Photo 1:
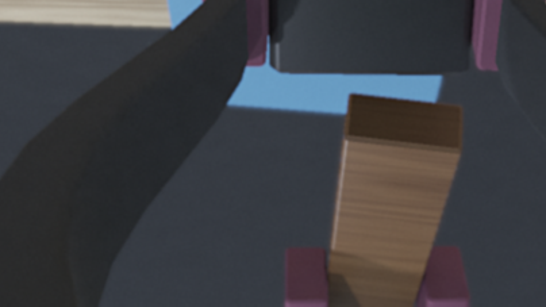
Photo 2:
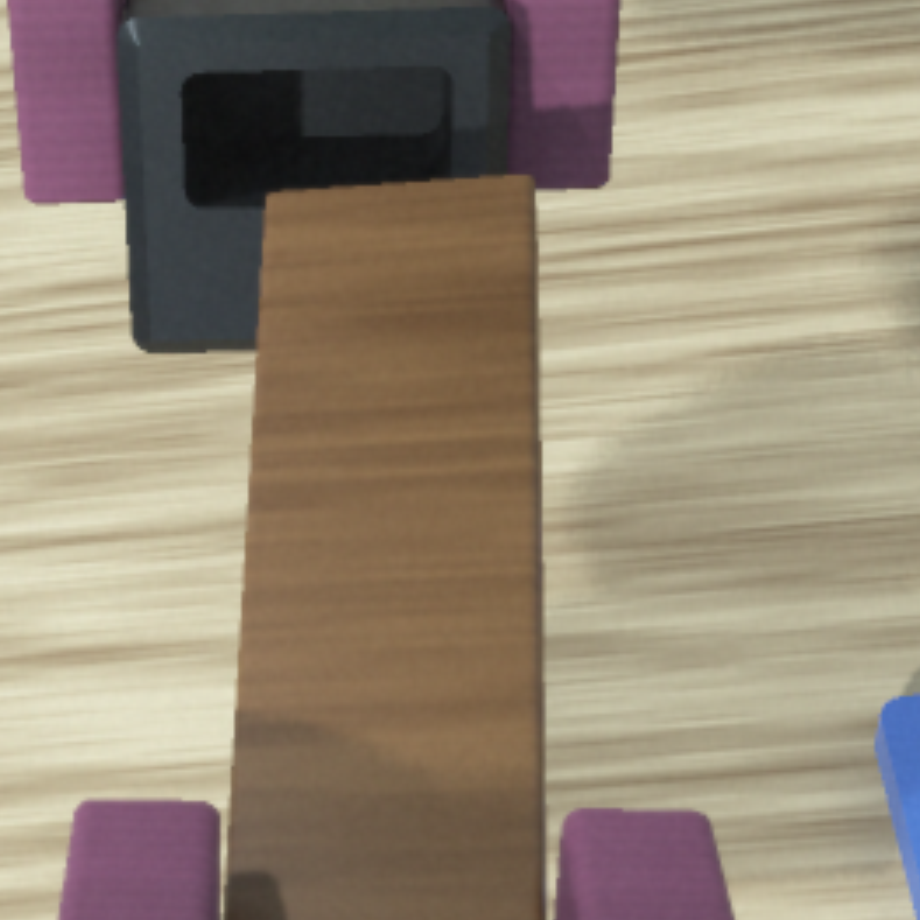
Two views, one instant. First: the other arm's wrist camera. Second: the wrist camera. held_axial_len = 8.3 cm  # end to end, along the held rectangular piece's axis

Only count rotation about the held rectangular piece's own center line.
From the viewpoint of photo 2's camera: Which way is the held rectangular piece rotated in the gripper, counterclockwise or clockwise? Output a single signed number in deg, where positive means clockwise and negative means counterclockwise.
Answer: -7
